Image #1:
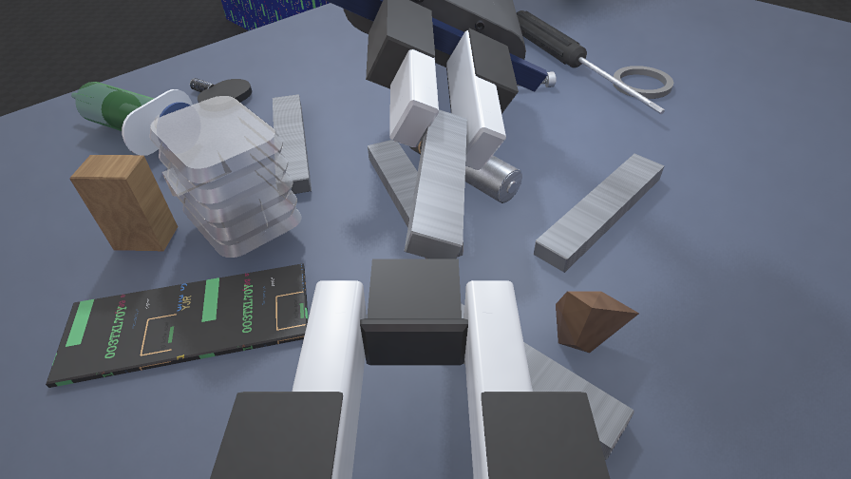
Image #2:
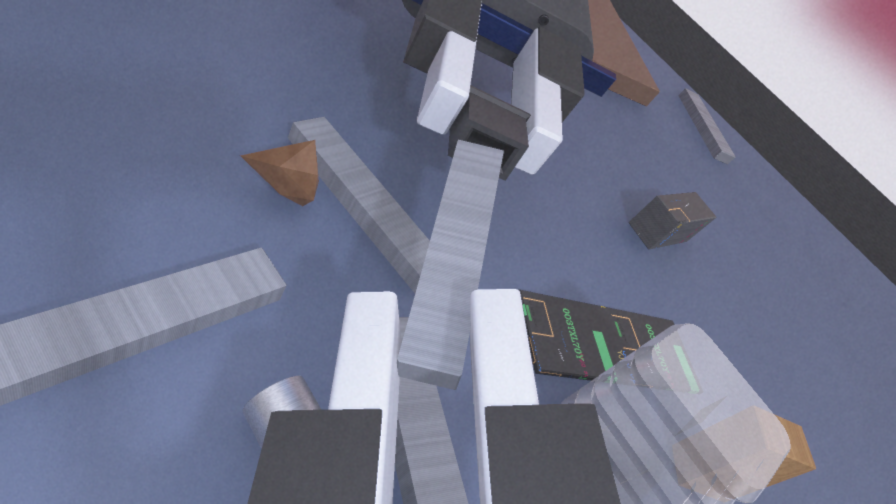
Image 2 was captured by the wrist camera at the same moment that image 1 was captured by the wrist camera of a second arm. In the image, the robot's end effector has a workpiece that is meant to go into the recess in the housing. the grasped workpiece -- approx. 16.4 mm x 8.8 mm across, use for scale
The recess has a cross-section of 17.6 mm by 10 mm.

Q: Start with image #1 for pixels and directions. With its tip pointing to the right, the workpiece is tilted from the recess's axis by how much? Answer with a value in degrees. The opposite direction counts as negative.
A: -4

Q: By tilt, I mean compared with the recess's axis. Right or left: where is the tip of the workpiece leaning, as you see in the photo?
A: left

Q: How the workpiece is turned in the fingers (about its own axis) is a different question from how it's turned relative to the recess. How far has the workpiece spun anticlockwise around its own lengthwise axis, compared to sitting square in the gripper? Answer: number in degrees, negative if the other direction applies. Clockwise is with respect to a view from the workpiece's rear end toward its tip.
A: -9

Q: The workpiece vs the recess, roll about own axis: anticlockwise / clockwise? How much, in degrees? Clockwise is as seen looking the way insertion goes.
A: 16° anticlockwise

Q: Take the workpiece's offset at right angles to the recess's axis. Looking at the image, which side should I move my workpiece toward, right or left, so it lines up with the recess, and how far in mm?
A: Left, 5.2 mm

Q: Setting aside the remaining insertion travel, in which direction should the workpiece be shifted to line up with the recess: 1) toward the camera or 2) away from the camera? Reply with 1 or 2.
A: 2

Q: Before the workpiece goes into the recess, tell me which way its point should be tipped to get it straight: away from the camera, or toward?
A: Away
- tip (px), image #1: (432, 249)
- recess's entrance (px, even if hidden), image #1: (415, 277)
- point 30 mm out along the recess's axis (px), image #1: (416, 208)
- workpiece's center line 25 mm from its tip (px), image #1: (437, 203)
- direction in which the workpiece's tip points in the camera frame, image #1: [-0.08, 0.62, -0.78]
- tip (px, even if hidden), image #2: (478, 153)
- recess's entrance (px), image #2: (487, 151)
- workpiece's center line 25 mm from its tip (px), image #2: (467, 202)
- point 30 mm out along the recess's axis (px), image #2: (488, 200)
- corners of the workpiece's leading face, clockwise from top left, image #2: (459, 140), (502, 150), (497, 167), (455, 157)
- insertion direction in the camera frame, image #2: [0.04, -0.68, 0.73]
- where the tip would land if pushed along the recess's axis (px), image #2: (478, 140)
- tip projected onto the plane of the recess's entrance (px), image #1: (433, 272)
